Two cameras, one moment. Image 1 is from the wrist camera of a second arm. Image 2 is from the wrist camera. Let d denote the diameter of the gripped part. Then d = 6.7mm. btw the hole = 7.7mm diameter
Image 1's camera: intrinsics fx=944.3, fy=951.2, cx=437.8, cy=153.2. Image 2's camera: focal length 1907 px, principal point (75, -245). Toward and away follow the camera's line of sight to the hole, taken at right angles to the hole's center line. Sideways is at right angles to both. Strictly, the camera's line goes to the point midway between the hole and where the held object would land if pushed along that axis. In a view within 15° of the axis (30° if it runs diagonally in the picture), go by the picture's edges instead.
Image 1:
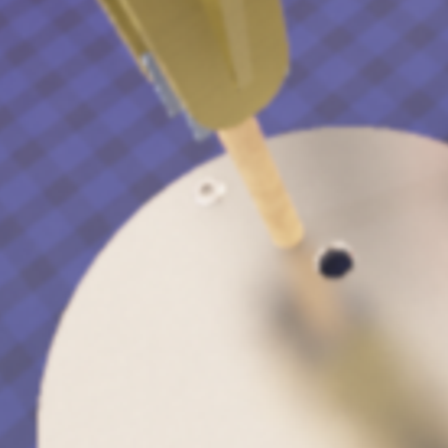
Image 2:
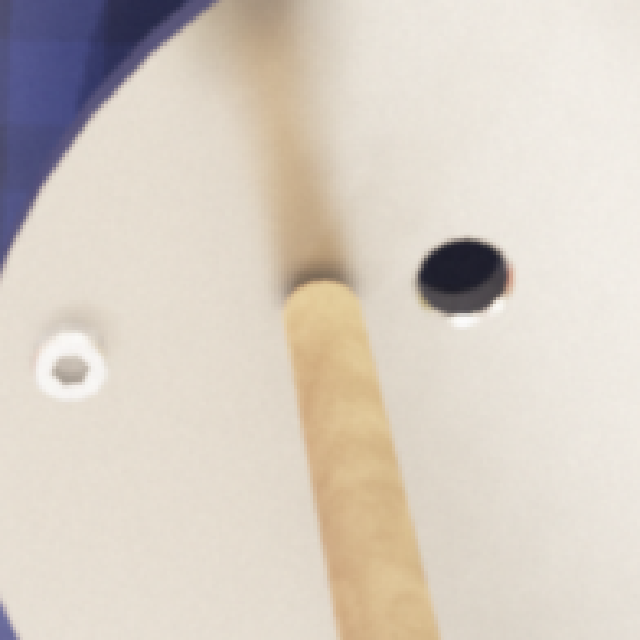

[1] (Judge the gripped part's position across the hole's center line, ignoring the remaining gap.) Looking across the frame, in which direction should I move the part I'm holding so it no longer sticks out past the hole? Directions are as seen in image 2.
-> To the right.
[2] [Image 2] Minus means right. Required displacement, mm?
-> -12.2 mm
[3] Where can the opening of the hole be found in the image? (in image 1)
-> (335, 261)
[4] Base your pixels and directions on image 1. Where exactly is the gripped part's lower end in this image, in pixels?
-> (287, 233)
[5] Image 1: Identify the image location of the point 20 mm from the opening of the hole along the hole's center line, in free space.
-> (316, 214)
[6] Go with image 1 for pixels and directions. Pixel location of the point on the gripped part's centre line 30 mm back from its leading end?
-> (251, 156)
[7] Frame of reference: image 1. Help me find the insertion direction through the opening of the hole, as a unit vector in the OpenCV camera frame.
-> [0.09, 0.54, 0.84]
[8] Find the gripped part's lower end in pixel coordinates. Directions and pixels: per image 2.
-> (322, 315)
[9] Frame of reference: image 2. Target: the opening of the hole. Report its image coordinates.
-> (464, 281)
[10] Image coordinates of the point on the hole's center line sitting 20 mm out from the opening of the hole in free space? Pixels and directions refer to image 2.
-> (516, 438)
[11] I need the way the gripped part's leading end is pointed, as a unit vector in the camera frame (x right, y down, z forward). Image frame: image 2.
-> [0.00, -0.32, 0.95]
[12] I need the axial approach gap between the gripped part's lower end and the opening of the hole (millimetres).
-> 1.3 mm
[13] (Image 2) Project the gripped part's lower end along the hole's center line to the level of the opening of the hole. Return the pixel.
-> (320, 306)
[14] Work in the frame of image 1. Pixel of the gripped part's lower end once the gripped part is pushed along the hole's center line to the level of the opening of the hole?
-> (288, 236)
